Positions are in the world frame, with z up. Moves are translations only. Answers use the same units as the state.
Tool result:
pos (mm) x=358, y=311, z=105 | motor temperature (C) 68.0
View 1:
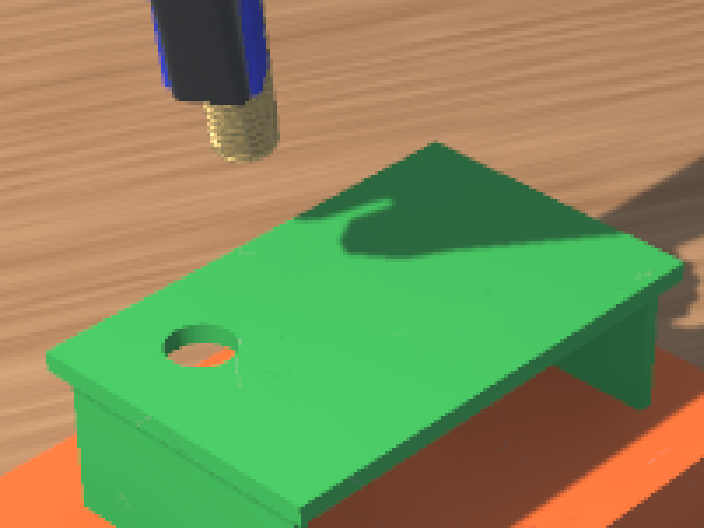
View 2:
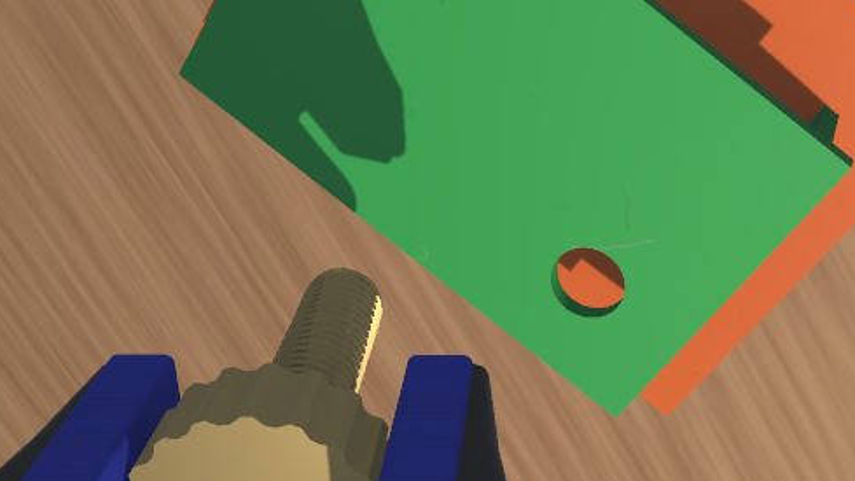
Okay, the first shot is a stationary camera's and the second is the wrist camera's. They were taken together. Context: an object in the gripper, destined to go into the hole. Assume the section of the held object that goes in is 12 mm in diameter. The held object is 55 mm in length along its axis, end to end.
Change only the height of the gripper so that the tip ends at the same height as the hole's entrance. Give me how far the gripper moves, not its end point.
x=0, y=0, z=-20
